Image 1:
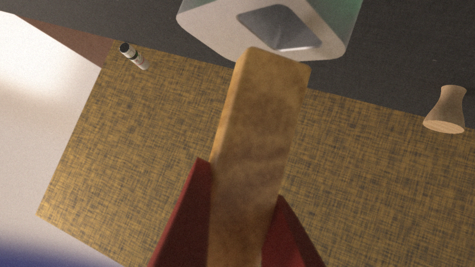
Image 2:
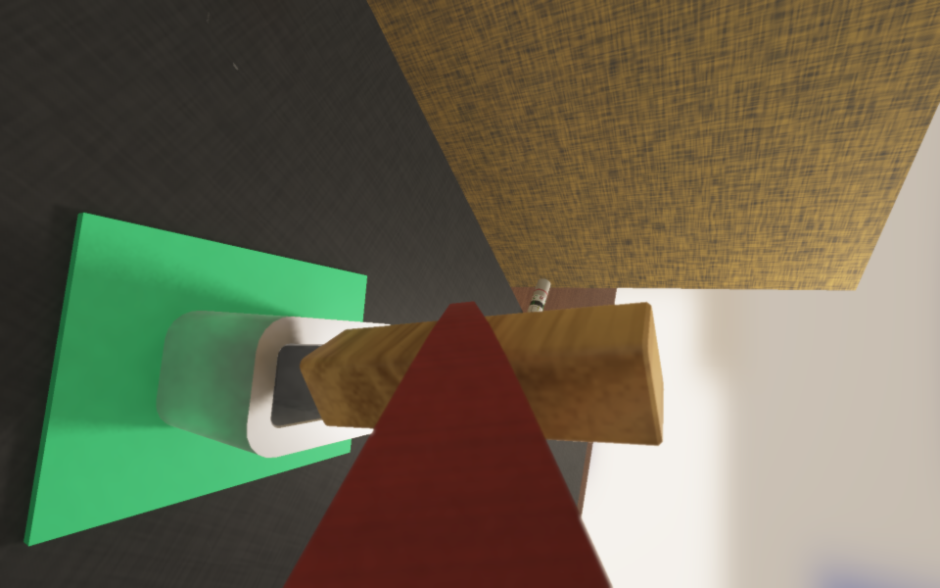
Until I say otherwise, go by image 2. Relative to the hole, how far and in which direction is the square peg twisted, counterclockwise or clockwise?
It's twisted 29° counterclockwise.
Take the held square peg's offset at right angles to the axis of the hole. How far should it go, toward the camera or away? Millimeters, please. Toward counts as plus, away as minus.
+1 mm
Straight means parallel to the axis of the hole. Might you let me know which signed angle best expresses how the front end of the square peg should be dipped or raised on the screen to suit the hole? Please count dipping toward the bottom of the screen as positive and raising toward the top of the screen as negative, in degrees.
-7°
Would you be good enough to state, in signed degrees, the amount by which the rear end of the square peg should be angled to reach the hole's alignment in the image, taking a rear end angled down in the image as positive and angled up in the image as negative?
+7°
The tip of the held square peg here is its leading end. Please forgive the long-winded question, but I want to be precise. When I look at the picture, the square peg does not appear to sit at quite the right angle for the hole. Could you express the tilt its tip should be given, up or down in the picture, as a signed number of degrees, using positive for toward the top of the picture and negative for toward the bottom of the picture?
+7°
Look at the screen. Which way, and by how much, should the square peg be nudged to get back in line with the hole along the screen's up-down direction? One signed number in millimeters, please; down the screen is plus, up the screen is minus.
+4 mm
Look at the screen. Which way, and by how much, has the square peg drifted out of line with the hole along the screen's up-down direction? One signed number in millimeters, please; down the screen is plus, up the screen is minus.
-4 mm
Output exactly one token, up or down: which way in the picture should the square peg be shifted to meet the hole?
down
